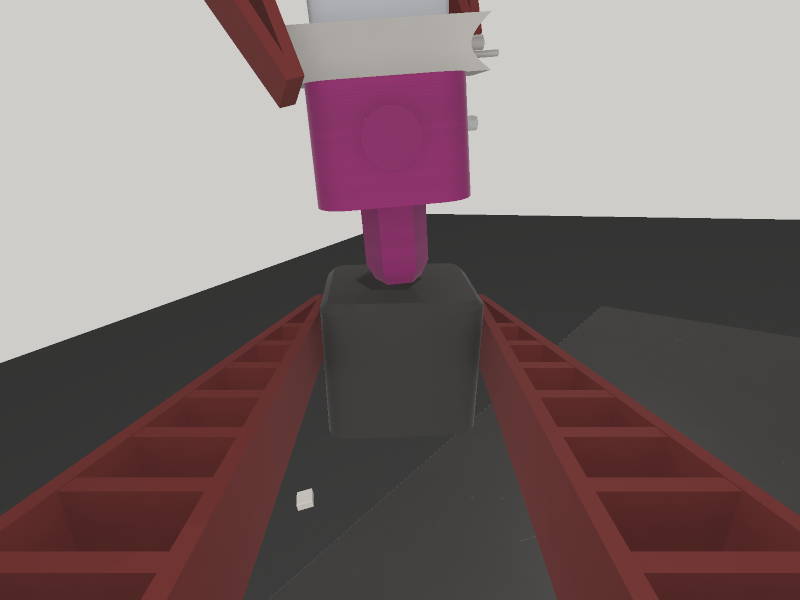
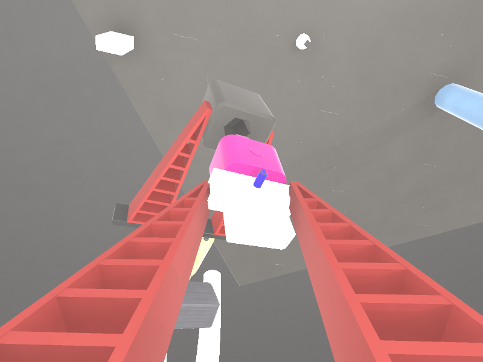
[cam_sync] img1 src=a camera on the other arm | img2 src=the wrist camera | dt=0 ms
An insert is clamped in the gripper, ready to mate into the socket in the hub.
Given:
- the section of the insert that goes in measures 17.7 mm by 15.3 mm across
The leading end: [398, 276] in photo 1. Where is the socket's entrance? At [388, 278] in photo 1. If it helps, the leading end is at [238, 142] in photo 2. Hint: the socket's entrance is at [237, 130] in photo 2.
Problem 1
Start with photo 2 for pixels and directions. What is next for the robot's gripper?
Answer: Tilt the insert's tail end 4° right and 2° away from the camera, pivoting on its leading end. Move the insert 3 mm right and 7 mm toward the camera. Then slide it straight in.
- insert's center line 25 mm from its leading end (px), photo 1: [391, 188]
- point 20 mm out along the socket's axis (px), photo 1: [387, 213]
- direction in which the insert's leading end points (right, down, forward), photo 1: [0.07, 0.91, 0.41]
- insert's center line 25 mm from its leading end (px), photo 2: [243, 163]
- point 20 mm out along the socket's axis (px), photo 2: [243, 146]
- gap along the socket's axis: 3 mm
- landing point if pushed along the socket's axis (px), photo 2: [237, 140]
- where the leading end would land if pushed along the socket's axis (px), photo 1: [398, 287]
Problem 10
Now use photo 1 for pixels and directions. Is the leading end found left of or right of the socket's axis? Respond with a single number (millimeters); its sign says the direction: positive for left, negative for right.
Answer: -3
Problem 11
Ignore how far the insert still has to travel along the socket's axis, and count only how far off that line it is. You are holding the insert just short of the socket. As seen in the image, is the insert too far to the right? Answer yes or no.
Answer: Yes
